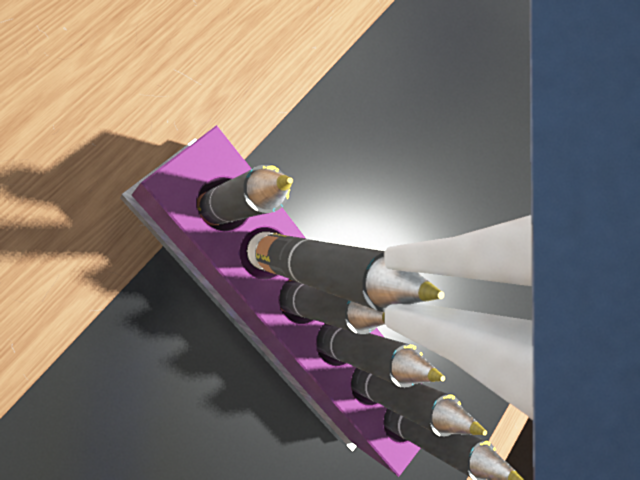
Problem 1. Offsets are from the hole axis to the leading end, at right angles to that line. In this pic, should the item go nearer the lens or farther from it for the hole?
Farther
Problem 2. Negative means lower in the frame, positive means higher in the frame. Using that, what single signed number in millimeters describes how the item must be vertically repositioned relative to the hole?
-1 mm
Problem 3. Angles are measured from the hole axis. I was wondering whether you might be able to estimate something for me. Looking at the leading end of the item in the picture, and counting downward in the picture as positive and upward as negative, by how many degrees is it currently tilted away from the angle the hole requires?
-5.3°
